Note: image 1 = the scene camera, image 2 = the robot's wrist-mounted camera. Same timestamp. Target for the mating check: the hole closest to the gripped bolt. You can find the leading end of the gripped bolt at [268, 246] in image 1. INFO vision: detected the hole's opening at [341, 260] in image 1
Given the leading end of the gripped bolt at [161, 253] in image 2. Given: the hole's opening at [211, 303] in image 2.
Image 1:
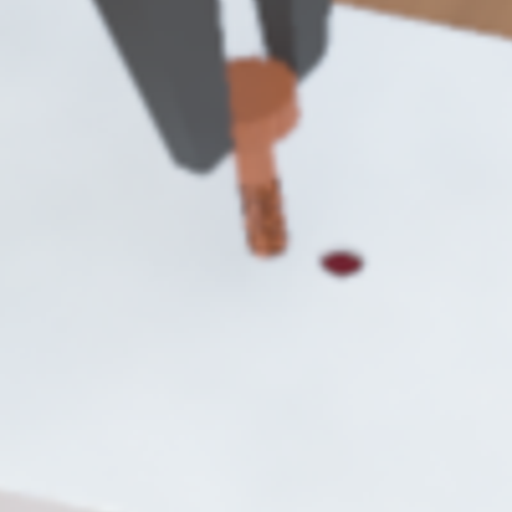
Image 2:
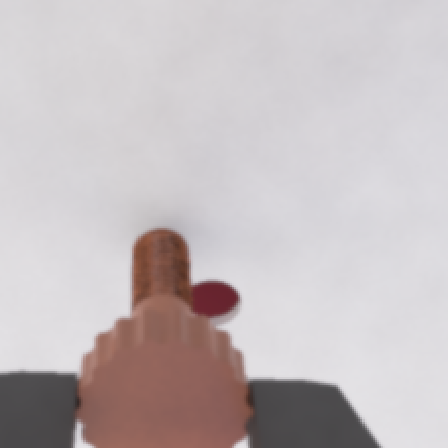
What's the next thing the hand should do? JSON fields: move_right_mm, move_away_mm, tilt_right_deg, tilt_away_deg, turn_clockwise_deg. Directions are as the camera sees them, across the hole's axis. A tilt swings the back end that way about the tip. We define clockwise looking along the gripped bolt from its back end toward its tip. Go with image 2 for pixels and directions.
{"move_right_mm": 5.1, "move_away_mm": 8.8, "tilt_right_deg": -1, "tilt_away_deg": 10, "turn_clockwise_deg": 0}
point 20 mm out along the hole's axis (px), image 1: [348, 161]
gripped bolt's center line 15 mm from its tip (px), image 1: [255, 163]
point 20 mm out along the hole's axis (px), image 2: [217, 441]
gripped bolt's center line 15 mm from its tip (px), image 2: [162, 330]
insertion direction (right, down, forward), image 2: [0.00, -0.67, 0.74]
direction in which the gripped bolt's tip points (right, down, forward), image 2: [-0.01, -0.53, 0.85]
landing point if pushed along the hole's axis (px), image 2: [161, 238]
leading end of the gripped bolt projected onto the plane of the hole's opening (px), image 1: [268, 258]

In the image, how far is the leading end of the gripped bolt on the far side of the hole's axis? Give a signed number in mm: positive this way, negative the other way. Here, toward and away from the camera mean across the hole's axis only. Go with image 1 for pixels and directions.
0
